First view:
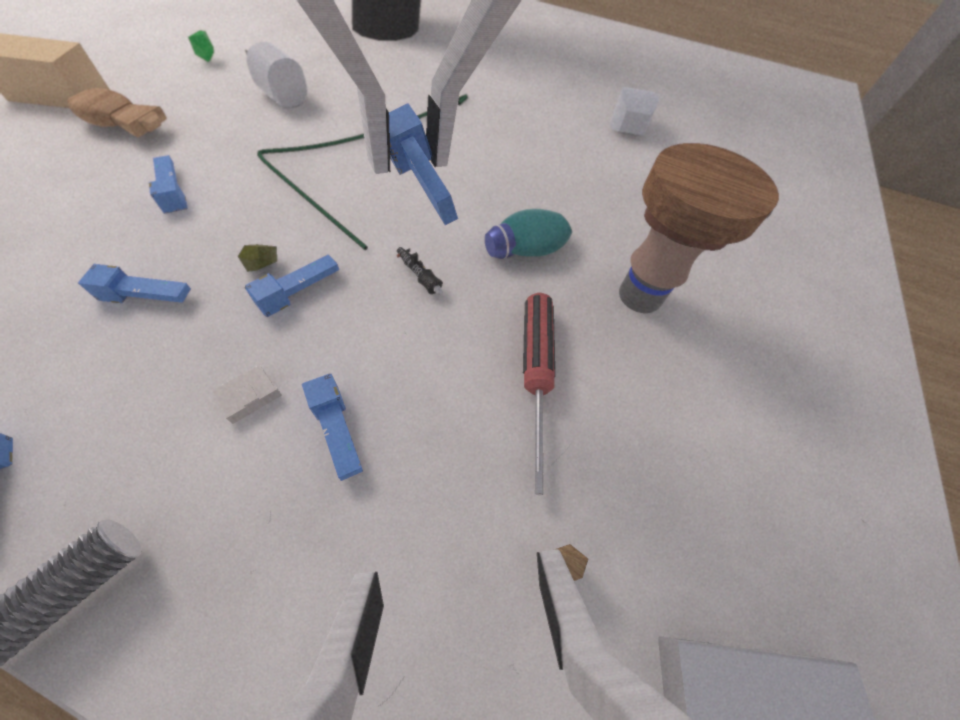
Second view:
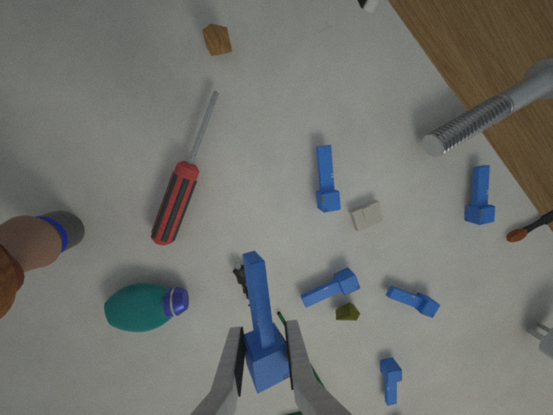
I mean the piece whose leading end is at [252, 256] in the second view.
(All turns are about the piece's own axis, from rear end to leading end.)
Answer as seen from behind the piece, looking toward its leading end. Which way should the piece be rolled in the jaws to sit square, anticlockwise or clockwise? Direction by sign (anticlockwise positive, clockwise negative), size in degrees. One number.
+21
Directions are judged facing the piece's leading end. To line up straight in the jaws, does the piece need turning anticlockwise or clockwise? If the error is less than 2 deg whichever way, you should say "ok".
clockwise
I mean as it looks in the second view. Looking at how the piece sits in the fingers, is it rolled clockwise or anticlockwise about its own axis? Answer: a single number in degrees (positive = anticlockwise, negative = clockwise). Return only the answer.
+21
